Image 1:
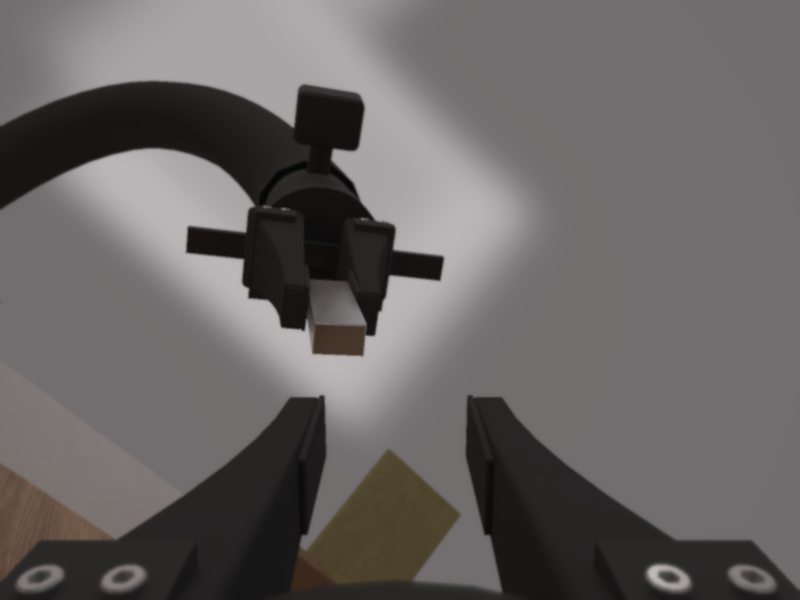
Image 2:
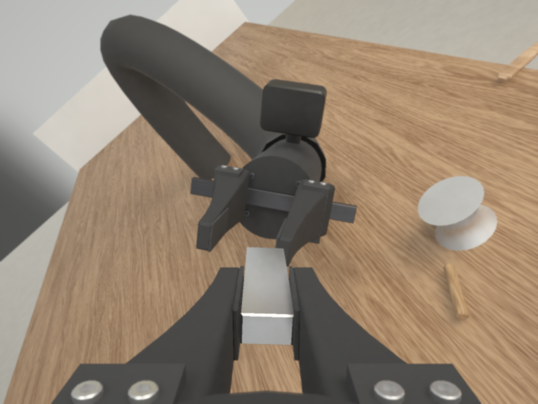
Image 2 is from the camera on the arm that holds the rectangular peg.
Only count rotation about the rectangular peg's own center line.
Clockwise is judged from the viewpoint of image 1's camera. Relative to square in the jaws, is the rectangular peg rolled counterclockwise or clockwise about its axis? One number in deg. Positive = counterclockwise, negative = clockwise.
+2
